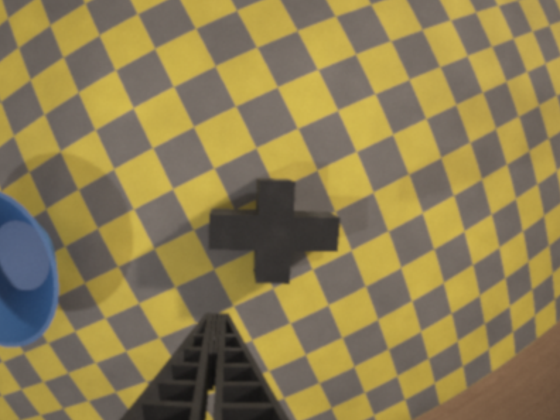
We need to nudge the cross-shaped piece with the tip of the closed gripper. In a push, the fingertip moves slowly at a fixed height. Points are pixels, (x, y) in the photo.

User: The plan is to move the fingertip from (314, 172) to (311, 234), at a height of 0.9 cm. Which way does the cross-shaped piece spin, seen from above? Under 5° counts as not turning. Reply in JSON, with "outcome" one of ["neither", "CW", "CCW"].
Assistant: {"outcome": "CW"}

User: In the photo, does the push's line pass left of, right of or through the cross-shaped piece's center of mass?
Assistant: Right of it

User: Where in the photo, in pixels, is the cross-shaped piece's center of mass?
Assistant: (273, 229)

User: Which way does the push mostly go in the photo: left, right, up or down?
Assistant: down
